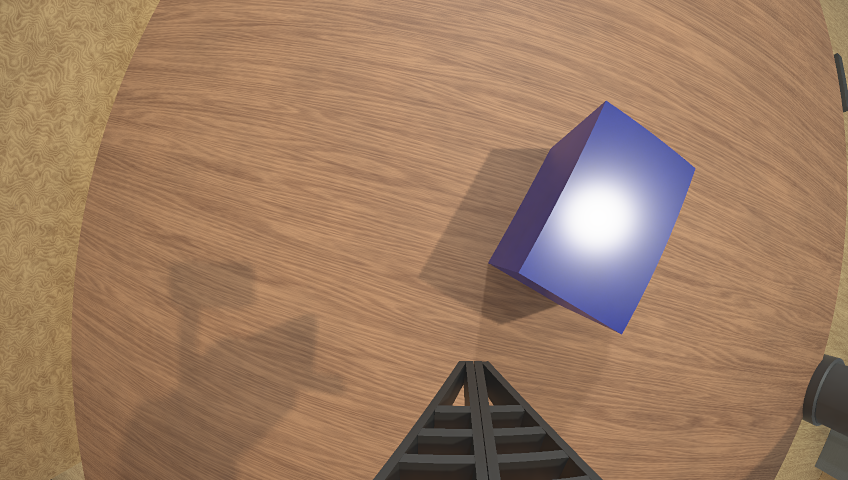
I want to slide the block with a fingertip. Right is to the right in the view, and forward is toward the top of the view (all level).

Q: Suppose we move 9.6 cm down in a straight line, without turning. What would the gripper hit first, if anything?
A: Nothing
